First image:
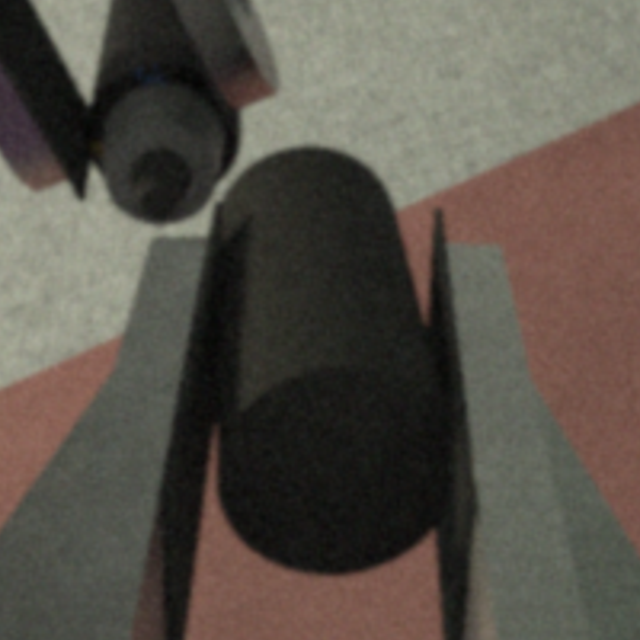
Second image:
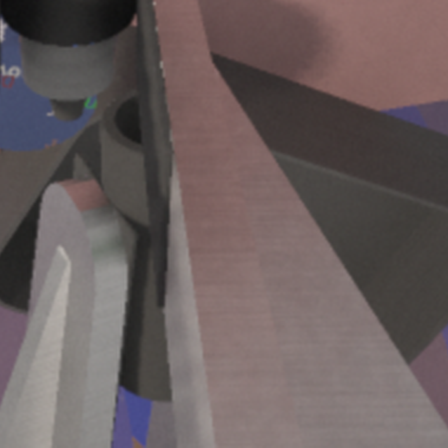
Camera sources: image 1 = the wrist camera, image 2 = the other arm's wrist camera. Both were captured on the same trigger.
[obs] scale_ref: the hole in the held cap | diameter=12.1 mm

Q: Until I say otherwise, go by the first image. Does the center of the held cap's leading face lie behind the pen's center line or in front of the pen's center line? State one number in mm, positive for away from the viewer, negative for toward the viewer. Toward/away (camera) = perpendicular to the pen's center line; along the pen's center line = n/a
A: 0
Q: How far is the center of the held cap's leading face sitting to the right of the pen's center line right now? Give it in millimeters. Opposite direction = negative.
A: 13
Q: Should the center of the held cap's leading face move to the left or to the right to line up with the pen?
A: Left
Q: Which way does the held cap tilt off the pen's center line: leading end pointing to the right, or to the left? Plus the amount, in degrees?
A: 0°
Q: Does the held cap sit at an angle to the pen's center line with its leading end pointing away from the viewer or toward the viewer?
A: Away
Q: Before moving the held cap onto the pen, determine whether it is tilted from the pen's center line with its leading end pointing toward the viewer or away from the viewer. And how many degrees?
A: 4° away
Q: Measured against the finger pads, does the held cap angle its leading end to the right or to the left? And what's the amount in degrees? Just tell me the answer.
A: 5° left
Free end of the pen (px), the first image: [158, 203]
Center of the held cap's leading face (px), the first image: [306, 228]
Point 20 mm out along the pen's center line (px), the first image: [148, 331]
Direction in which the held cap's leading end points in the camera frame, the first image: [-0.11, -0.32, 0.94]
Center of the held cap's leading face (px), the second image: [165, 118]
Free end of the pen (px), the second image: [68, 112]
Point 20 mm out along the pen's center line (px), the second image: [67, 251]
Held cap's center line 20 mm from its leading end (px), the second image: [164, 256]
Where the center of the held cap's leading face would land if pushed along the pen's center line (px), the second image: [166, 84]
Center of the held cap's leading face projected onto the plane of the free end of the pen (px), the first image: [303, 201]
